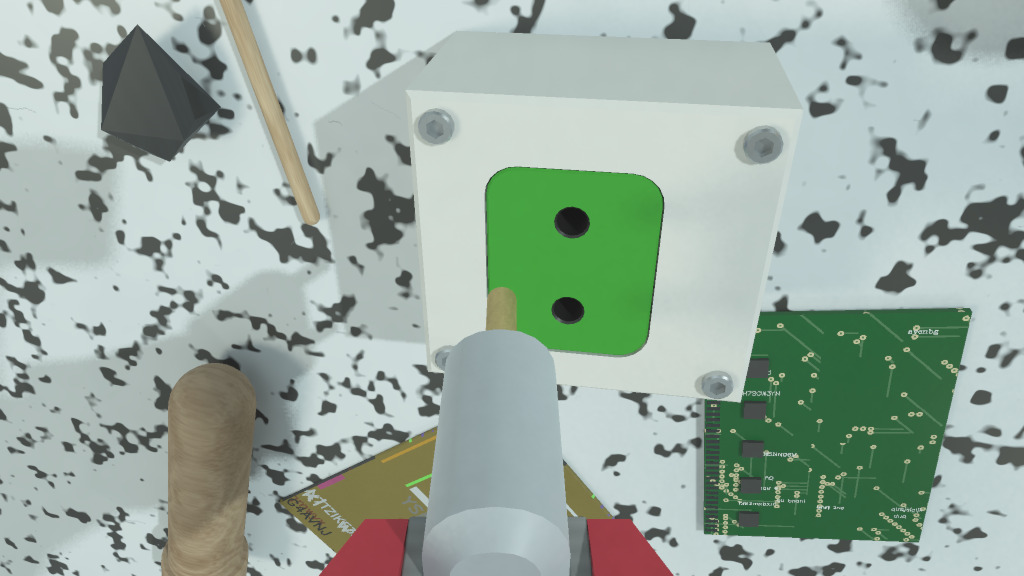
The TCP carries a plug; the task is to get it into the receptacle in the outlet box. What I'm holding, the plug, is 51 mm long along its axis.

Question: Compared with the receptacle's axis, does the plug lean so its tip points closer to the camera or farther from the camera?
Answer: Farther

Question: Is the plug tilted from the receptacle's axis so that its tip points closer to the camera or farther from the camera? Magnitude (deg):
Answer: Farther, 3°

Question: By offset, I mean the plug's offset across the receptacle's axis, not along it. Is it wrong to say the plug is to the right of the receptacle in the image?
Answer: Yes

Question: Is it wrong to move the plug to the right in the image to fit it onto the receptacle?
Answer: No

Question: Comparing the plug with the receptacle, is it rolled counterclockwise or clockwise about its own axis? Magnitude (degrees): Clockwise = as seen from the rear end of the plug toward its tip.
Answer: 0°

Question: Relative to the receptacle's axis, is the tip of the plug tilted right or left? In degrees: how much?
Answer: Left, 9°

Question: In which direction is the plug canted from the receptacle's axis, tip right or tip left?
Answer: Left
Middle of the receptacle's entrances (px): (569, 268)
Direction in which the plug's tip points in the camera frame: [0.00, -0.52, 0.85]
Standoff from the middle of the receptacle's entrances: 26 mm
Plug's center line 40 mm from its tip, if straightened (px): (444, 561)
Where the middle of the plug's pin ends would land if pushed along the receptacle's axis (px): (525, 264)
